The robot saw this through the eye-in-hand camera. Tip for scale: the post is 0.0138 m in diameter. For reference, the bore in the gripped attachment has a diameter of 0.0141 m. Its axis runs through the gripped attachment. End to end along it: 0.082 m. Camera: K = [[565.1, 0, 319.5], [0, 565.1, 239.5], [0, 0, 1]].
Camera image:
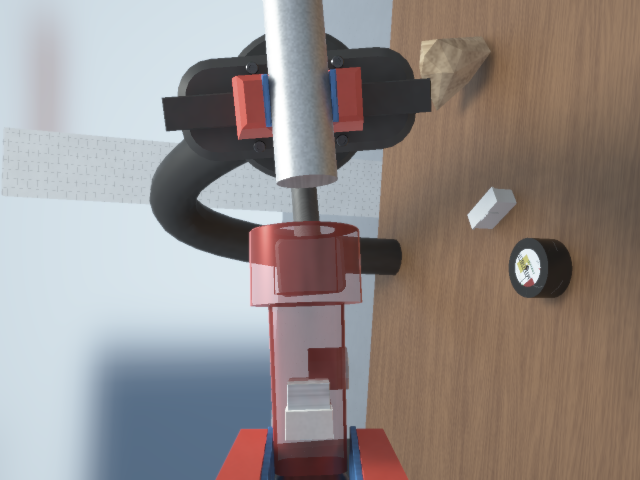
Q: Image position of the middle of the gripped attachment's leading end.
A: (304, 231)
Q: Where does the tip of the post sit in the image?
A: (307, 181)
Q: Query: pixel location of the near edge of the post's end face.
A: (306, 174)
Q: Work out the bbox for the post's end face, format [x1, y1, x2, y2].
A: [276, 174, 337, 188]
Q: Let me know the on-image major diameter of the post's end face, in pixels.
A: 61 px
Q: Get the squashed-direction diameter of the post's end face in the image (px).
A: 13 px
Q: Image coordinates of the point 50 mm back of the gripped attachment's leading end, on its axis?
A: (311, 465)
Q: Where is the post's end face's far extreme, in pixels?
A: (307, 187)
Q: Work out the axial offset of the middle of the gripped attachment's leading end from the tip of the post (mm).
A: 11 mm
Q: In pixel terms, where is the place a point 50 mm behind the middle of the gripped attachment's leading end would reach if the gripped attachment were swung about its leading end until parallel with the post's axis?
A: (322, 461)
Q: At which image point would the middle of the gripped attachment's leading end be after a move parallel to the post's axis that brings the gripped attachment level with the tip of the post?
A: (300, 183)
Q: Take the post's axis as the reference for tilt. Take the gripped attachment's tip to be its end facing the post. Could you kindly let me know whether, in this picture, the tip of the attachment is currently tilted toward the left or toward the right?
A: The tip is tilted toward the right.
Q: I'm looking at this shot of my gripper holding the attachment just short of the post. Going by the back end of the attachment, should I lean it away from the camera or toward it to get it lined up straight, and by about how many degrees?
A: Away from the camera, 3°
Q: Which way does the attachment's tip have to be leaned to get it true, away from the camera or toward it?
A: Toward
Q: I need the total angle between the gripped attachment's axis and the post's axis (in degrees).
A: 4 deg
